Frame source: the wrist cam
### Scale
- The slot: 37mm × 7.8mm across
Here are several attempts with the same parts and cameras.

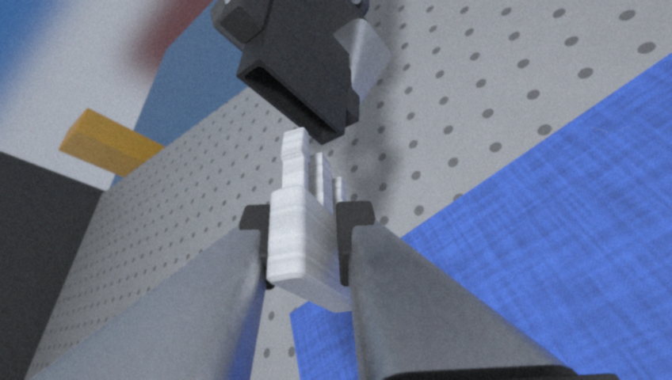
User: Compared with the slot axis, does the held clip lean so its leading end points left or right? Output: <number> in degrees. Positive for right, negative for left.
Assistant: -6

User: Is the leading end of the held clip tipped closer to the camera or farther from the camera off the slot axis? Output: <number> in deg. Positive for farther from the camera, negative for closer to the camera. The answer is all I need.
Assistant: 0

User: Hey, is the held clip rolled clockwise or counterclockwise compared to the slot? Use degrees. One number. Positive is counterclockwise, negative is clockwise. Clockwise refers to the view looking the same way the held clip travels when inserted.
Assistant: -16

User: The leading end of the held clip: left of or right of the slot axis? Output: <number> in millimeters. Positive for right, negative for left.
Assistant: +9.2
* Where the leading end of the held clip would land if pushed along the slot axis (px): [321, 120]

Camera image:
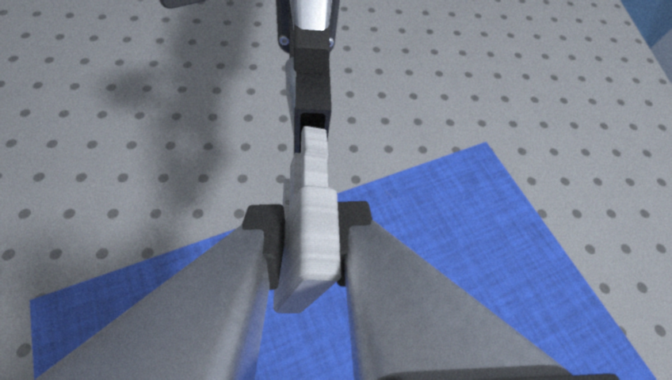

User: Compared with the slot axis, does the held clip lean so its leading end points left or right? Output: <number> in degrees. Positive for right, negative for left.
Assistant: 0

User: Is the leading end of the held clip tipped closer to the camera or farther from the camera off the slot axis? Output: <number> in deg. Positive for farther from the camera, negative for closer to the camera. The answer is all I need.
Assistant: 0

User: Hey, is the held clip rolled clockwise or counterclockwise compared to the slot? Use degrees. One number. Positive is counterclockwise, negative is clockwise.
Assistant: -12

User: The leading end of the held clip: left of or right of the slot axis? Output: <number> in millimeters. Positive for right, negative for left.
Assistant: -2.7
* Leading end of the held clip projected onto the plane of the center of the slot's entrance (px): [302, 137]

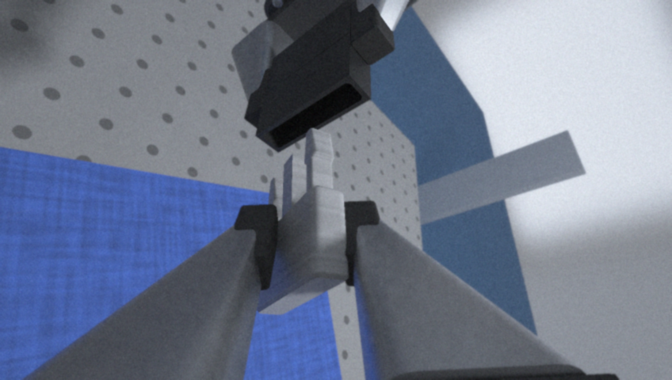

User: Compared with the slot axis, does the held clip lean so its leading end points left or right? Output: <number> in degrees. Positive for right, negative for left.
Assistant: -5

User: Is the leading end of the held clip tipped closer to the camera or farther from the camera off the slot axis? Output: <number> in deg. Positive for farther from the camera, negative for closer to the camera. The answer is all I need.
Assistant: -5

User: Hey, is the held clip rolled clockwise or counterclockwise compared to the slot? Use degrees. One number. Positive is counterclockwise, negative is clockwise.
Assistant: +21

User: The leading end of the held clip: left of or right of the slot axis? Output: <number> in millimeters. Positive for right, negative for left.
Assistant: -2.1
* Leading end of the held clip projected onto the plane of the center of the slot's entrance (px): [300, 135]

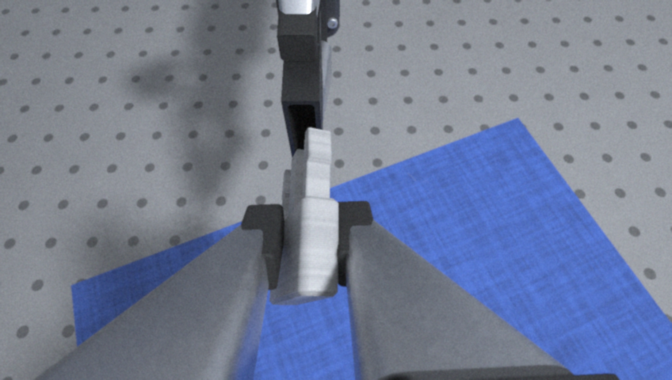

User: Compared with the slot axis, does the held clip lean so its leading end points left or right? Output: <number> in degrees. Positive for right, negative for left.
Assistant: +1

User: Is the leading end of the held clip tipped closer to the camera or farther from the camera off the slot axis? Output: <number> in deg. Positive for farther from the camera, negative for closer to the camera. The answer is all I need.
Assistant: -5

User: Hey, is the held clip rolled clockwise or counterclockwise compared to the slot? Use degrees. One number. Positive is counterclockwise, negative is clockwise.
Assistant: -19

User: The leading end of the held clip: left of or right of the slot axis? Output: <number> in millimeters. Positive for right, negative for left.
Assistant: -0.1
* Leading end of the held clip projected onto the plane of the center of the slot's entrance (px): [305, 134]

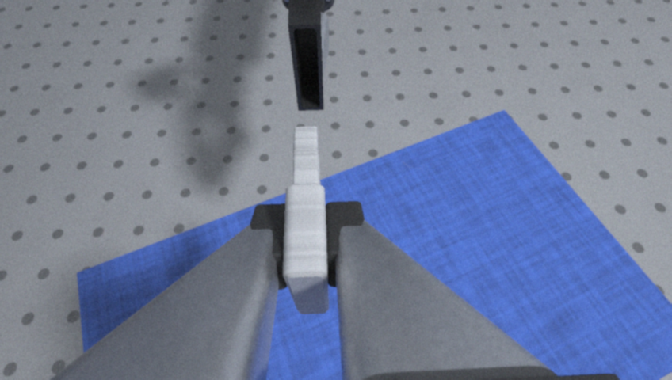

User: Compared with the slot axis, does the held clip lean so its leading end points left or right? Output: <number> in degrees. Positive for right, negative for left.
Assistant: 0

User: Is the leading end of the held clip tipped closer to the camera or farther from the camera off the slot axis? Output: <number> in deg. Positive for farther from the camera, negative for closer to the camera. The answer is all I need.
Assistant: 0

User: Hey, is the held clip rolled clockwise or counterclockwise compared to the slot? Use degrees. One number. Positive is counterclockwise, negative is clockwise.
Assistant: 0

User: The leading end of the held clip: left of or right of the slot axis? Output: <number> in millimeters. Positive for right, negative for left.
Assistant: 0.0
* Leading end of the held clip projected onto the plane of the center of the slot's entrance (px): [308, 73]

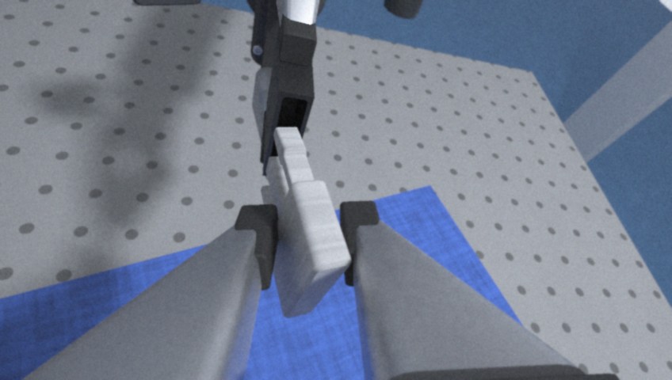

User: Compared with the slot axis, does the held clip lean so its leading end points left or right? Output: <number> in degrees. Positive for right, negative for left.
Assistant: -14

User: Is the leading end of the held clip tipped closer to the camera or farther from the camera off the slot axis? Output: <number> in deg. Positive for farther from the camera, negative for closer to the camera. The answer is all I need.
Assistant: -5

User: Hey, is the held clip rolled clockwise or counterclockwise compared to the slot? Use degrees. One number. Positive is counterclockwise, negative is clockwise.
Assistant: 0

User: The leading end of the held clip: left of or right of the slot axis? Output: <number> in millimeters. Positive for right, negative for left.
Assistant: -2.5
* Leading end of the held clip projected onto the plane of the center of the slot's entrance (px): [278, 136]

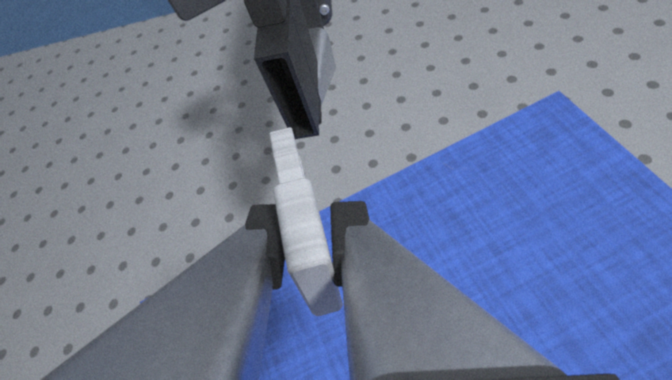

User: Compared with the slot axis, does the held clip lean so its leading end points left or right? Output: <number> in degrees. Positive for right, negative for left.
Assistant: -11

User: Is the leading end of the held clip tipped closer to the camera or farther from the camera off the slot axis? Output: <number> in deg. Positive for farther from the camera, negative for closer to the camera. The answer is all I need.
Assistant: +5

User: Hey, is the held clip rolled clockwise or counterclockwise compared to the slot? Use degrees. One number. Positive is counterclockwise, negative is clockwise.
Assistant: -6

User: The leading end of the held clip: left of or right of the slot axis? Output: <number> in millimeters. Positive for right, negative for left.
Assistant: +0.8
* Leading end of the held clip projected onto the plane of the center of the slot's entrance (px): [292, 107]

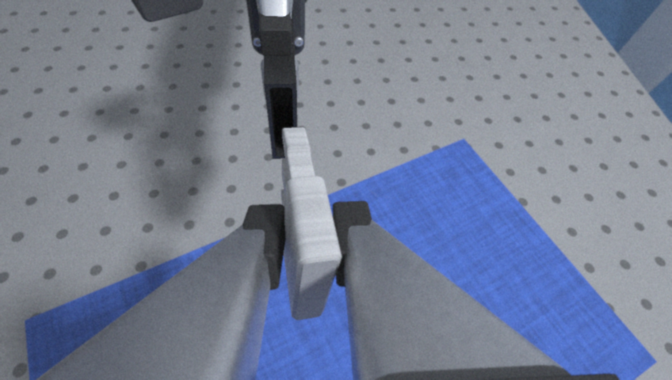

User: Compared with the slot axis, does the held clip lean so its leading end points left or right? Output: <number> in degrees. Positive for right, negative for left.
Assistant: -5

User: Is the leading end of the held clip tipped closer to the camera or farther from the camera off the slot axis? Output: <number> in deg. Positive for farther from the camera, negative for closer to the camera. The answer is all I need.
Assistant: +3

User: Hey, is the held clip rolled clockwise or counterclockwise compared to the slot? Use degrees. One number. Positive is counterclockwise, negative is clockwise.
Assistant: -4

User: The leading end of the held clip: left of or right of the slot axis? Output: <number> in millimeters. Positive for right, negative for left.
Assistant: +2.2
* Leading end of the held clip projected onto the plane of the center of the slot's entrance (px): [288, 108]
